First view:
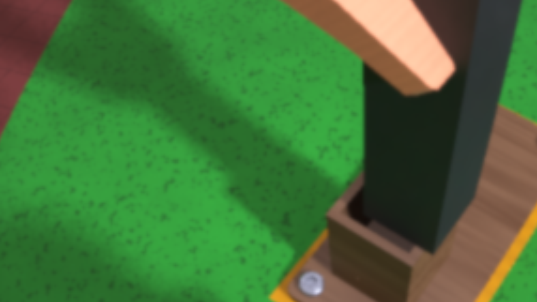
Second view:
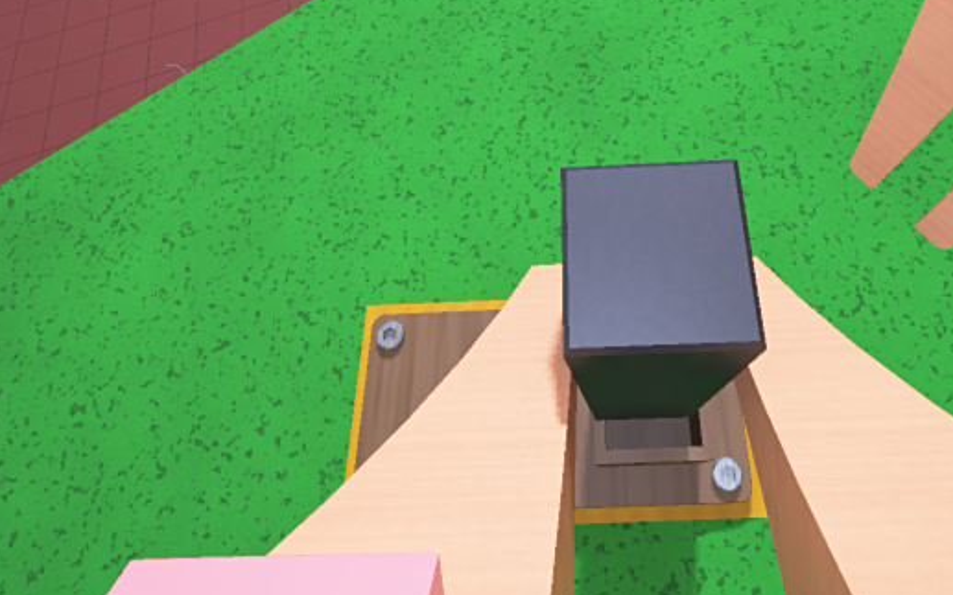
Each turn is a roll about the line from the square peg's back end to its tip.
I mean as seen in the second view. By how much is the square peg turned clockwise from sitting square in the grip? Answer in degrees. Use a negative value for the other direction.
0
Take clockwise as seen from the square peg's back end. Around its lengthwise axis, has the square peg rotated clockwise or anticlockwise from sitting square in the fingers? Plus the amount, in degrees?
0 degrees
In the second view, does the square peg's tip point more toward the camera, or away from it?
Away
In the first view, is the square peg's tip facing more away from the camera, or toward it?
Away
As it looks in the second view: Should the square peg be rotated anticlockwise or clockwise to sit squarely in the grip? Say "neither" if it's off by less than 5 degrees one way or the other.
neither
